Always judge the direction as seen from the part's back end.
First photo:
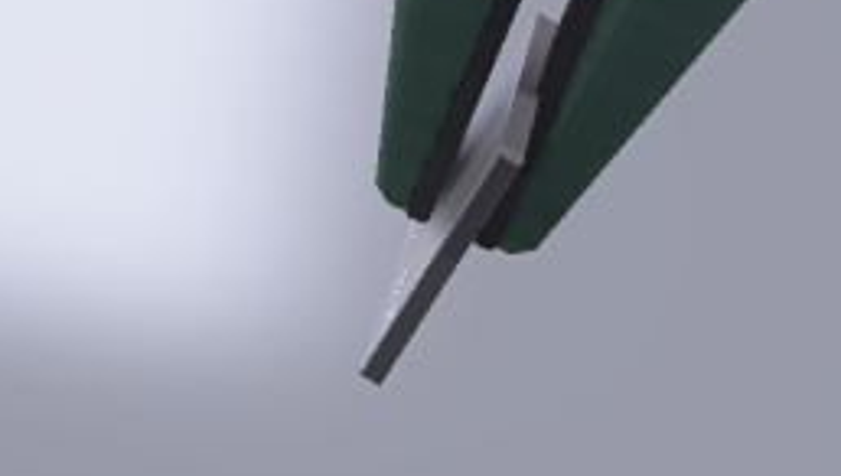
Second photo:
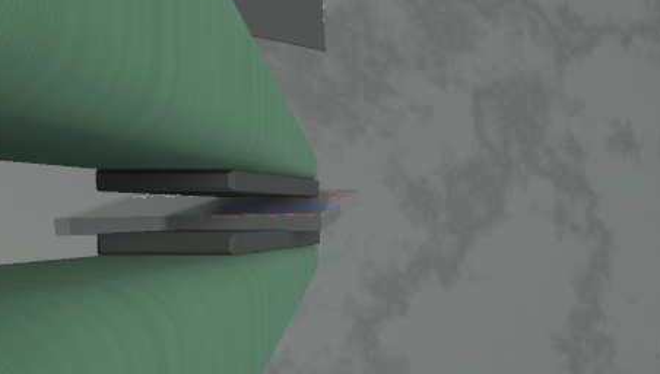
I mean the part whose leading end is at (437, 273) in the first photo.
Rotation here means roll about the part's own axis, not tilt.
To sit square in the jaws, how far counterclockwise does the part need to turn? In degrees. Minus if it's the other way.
-8
